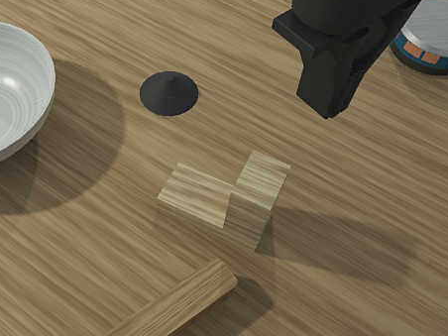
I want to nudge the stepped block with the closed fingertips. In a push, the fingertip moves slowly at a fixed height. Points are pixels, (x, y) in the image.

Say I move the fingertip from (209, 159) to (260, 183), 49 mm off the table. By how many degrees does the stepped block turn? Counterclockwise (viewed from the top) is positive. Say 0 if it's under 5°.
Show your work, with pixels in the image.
In the image, it goes mostly right.
The center of mass is at (235, 202). Projected to the push's height, it's at (239, 189).
The push's line passes above the center of mass.
Pushing right, above the center of mass, turns it clockwise.
Answer: -28
